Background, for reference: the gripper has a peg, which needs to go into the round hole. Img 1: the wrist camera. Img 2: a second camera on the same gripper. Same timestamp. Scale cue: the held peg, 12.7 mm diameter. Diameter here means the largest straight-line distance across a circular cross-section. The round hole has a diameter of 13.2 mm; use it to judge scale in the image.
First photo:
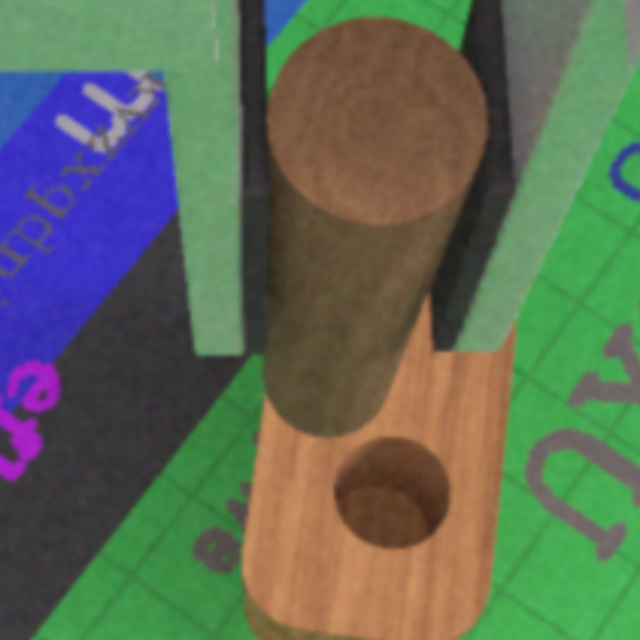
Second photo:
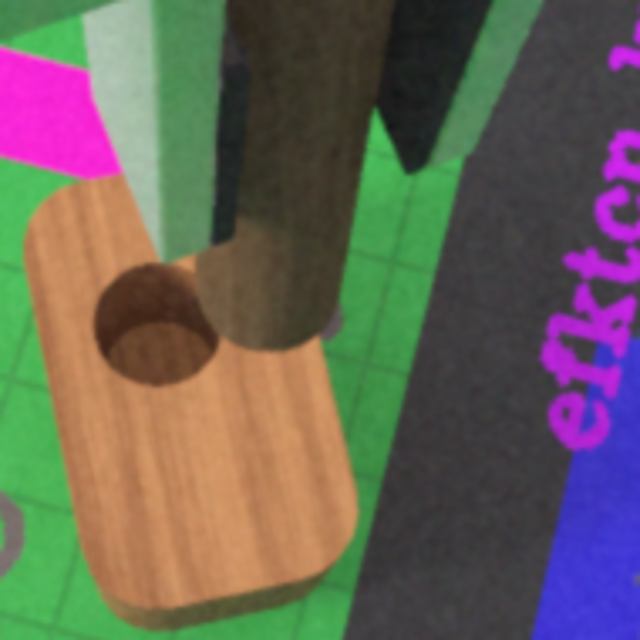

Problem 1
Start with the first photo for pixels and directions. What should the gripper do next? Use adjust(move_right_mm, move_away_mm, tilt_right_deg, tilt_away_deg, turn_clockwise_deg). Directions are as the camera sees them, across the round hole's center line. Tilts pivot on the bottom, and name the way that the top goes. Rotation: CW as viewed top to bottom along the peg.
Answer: adjust(9.7, -3.8, -1, 5, 0)

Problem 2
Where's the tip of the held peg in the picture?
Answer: (327, 374)

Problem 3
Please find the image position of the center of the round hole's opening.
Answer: (392, 492)

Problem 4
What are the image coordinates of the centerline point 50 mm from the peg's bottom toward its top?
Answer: (369, 161)

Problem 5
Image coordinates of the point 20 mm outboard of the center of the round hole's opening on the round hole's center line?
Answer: (412, 438)

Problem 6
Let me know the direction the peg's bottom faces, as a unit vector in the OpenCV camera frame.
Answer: [-0.03, 0.15, 0.99]

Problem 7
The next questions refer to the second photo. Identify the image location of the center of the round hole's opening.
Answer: (158, 324)

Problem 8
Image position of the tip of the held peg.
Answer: (268, 285)

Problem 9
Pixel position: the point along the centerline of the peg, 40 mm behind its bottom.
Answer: (286, 28)

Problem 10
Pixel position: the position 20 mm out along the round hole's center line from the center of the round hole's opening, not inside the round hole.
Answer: (154, 257)

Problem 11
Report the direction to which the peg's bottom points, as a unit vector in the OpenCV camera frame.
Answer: [0.00, 0.32, 0.95]

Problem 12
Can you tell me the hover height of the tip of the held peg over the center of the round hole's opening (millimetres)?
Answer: 21 mm

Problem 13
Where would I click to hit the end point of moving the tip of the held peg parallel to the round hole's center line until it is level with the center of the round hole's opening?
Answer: (256, 351)

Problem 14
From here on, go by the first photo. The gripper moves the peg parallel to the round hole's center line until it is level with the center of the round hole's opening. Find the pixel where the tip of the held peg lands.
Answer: (317, 439)
